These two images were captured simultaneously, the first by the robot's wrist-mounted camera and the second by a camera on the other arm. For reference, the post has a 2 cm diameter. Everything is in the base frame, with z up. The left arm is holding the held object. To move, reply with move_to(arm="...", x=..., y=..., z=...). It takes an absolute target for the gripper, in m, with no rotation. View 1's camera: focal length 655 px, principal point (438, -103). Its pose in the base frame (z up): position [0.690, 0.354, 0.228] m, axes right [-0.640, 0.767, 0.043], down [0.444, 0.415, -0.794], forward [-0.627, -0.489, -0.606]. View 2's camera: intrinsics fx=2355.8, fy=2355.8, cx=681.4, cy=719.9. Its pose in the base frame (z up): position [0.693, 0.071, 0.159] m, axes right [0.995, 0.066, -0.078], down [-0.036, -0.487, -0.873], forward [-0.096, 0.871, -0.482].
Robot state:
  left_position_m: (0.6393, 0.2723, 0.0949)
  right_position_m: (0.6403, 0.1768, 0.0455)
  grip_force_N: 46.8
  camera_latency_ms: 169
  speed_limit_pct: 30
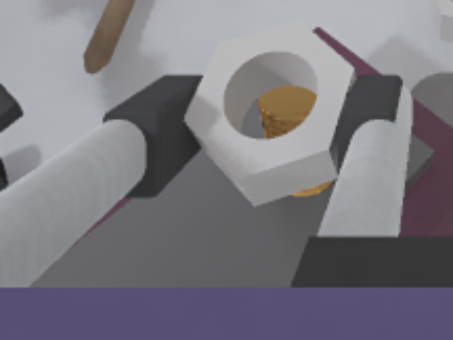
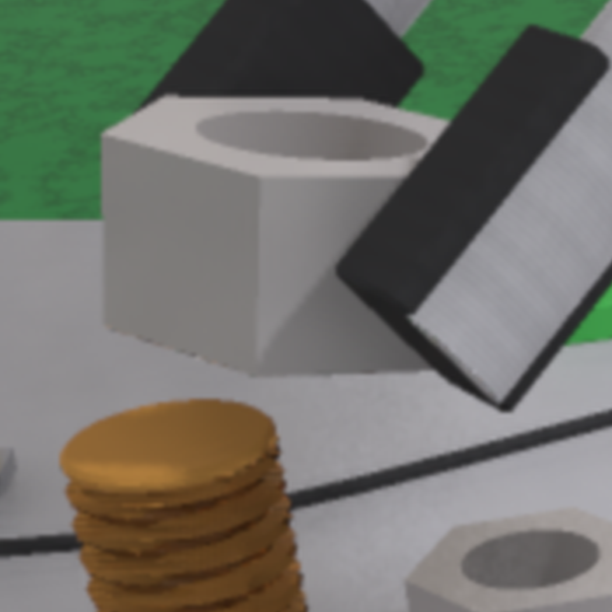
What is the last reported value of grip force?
46.8 N

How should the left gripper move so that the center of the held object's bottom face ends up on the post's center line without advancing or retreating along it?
move_to(arm="left", x=0.6278, y=0.2617, z=0.0949)
